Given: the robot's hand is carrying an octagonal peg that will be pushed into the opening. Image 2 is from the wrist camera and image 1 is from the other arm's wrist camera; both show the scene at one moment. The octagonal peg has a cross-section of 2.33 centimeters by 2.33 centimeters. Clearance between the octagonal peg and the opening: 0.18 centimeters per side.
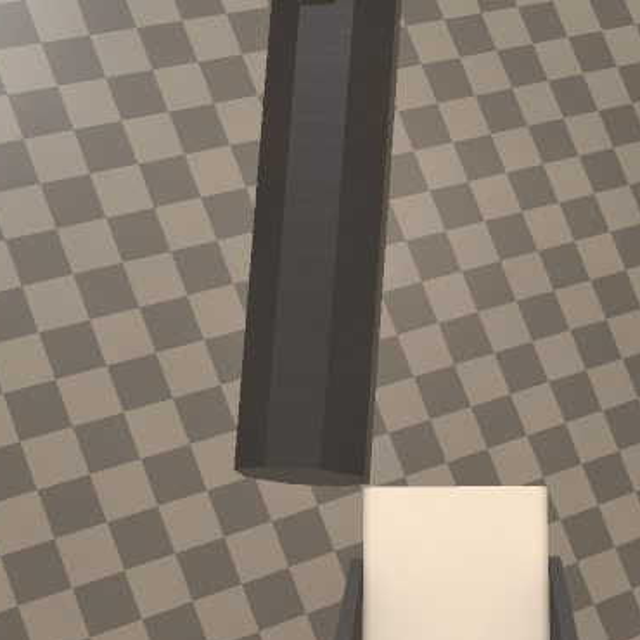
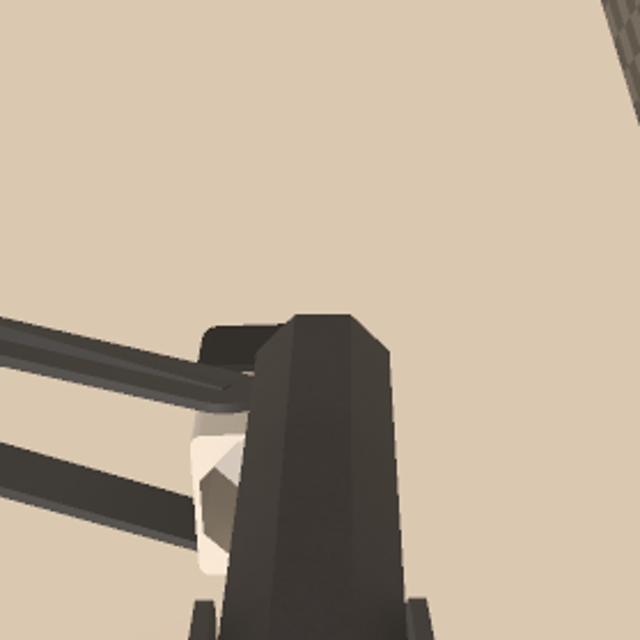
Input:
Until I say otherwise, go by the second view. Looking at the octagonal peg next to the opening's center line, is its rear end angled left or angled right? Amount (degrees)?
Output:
Left, 2°
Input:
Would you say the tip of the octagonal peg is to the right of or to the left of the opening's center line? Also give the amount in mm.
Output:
Right, 9.3 mm
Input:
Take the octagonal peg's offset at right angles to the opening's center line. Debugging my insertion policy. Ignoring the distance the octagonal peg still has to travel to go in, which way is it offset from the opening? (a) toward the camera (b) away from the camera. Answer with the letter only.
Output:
a
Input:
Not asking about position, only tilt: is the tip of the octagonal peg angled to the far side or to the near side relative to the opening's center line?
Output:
Near side
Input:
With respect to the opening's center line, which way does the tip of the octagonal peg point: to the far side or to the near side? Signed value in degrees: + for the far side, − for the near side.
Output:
-4
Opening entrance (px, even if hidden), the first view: (455, 499)
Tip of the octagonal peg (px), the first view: (303, 477)
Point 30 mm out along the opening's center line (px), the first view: (454, 330)
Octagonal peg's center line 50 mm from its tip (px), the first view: (322, 212)
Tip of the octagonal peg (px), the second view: (323, 376)
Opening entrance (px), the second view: (271, 505)
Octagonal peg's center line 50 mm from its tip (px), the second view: (318, 516)
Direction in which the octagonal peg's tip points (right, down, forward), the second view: [0.04, -0.55, 0.83]
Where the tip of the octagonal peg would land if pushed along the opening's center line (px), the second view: (322, 365)
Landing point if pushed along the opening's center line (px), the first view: (302, 509)
